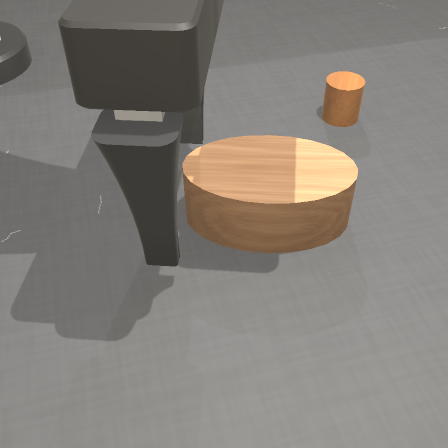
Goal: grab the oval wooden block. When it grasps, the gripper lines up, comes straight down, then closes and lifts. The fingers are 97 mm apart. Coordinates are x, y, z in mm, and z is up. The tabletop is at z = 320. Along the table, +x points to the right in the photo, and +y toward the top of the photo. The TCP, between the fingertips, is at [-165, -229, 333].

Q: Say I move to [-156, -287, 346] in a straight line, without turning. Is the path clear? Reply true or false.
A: false
